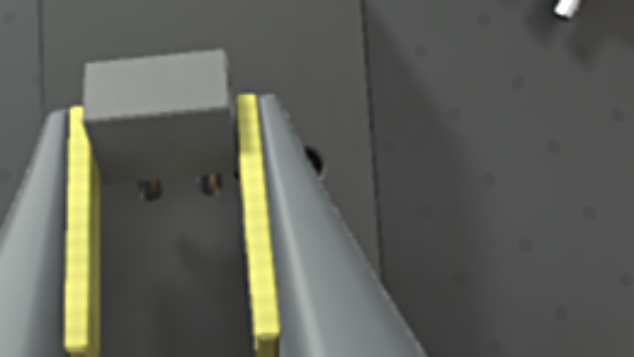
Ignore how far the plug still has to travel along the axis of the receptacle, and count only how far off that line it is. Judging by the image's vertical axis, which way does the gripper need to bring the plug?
Up
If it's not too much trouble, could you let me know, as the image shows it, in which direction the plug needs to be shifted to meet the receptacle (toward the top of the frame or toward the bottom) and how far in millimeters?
Toward the top of the frame, 3.2 mm
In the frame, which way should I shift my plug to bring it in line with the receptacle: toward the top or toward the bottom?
top
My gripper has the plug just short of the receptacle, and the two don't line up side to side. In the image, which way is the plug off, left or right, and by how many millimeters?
Left, 13.4 mm
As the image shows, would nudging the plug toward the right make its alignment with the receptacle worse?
No
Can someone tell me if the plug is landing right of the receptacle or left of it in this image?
It's landing left of it.
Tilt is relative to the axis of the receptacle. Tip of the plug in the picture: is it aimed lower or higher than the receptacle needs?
lower
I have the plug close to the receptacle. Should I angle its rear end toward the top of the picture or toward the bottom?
Bottom
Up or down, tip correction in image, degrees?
Up 31.4°
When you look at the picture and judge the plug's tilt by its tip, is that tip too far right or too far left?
The tip is too far right.
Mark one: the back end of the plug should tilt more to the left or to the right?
right
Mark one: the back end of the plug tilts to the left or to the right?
left
